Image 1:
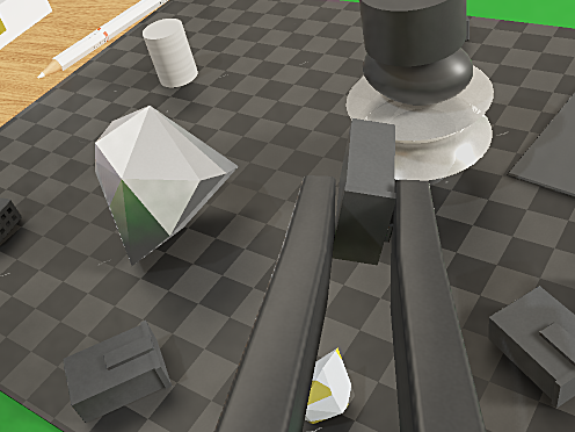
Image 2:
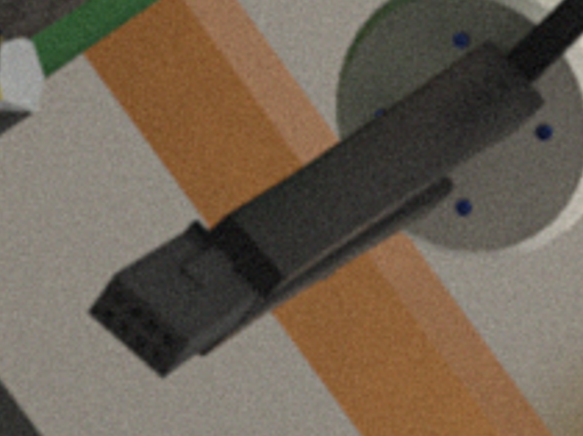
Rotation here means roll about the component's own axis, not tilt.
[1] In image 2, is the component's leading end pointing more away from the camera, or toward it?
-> Toward
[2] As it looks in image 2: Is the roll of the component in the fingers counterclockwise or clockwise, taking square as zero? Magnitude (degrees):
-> Counterclockwise, 8°
